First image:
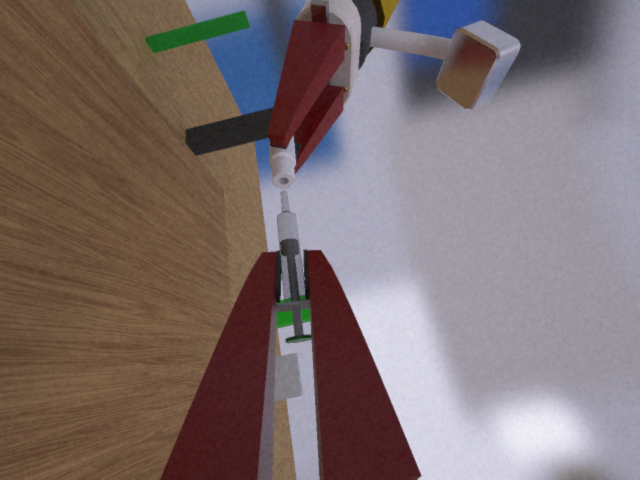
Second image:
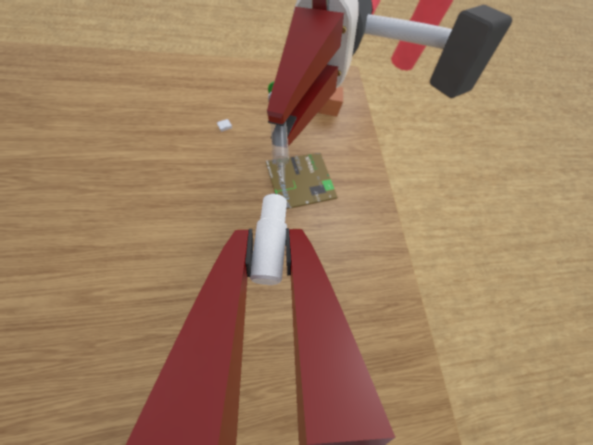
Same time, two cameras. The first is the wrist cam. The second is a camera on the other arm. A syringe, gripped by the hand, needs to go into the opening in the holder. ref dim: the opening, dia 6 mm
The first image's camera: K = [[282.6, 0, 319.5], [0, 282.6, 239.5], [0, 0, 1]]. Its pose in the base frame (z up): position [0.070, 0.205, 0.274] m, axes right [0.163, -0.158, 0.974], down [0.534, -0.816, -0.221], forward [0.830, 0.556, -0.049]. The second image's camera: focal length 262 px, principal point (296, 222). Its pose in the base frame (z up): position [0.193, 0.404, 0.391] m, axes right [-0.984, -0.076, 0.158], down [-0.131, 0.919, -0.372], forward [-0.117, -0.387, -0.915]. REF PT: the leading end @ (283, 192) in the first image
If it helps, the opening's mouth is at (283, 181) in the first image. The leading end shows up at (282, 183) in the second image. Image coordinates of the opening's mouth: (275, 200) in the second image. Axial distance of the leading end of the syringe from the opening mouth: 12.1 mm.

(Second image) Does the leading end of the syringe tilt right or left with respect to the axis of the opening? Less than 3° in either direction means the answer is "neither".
Right
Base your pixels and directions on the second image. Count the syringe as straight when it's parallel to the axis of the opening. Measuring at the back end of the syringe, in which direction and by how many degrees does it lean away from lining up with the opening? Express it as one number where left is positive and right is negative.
+8°
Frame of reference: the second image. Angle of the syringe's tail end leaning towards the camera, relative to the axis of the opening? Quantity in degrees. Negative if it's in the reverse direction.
1
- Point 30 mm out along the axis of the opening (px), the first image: (285, 220)
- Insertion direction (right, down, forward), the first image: [-0.11, -0.83, 0.55]
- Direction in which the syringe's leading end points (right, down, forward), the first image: [-0.14, -0.89, 0.43]
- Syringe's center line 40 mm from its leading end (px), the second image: (279, 132)
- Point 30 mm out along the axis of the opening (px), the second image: (279, 159)
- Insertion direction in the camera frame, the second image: [-0.07, 0.90, -0.43]
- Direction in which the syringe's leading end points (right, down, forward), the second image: [0.07, 0.91, -0.40]
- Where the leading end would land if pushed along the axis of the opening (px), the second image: (280, 200)
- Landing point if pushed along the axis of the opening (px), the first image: (283, 177)
